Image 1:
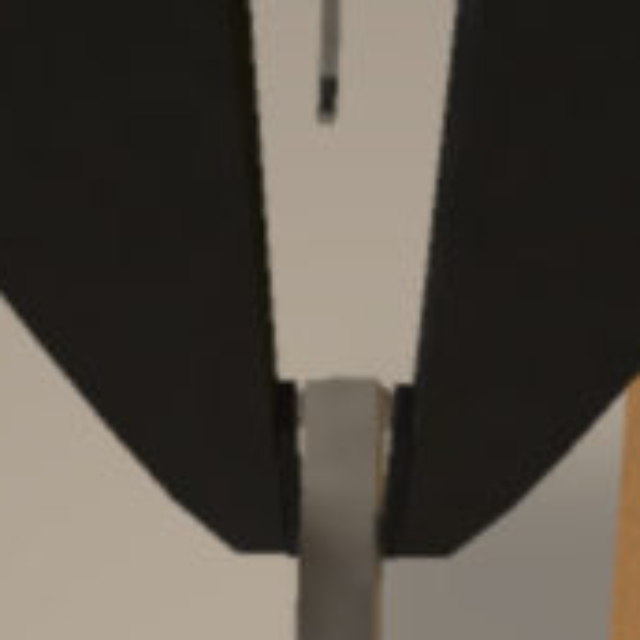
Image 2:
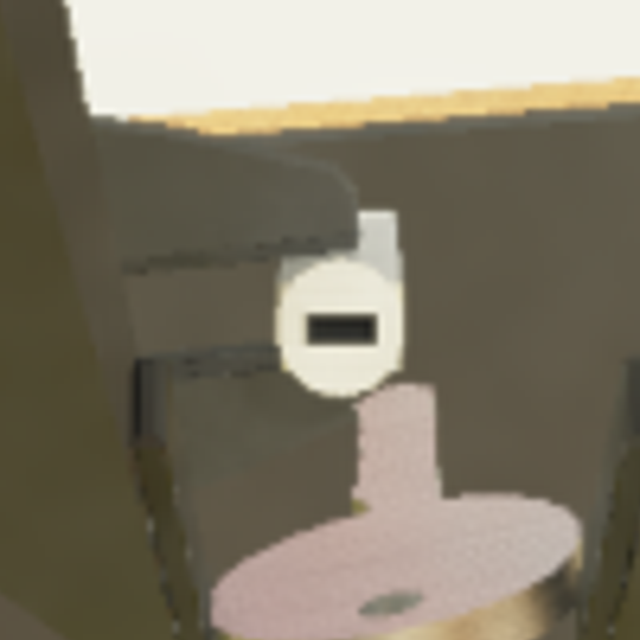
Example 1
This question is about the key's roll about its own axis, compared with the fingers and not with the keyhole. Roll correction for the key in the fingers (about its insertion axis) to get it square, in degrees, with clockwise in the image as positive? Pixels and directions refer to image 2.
11°
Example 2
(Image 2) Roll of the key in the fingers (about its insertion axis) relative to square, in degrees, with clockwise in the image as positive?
-11°
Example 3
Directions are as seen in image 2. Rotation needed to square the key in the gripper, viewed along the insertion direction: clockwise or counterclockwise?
Clockwise
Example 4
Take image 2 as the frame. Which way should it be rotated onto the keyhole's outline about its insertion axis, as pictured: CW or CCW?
CW
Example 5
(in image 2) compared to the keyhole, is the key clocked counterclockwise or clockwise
counterclockwise
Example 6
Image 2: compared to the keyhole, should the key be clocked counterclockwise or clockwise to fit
clockwise
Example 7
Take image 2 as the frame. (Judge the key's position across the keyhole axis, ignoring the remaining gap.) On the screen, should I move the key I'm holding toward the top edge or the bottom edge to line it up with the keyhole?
bottom
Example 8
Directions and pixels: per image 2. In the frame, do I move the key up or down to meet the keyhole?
down
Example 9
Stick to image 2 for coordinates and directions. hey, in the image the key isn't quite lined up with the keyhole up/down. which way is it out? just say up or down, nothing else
up
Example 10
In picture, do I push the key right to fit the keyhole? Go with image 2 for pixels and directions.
No
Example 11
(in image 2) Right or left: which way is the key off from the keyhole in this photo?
It's off to the right.
